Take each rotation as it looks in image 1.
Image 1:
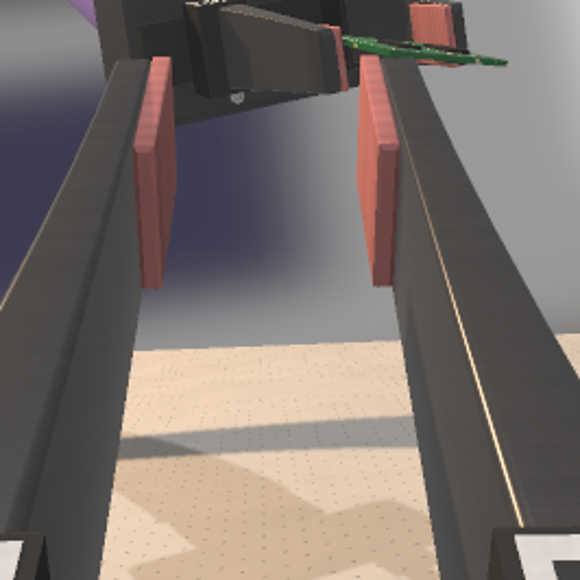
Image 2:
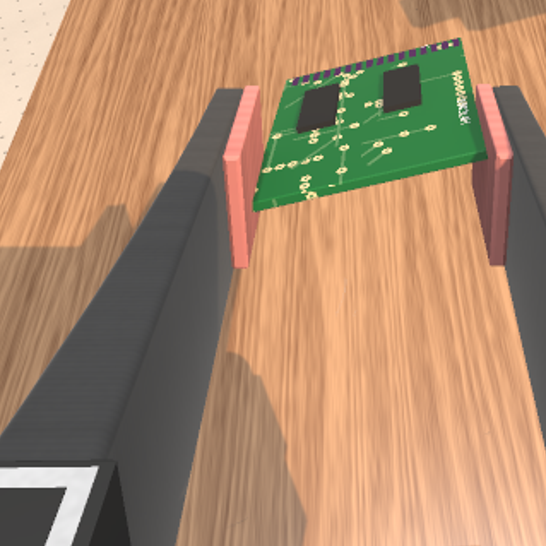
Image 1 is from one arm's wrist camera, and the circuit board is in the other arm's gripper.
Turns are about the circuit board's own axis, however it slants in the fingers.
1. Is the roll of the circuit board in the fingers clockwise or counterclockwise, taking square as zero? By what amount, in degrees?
Clockwise, 15 degrees
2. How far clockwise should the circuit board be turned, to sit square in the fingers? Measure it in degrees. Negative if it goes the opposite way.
-15
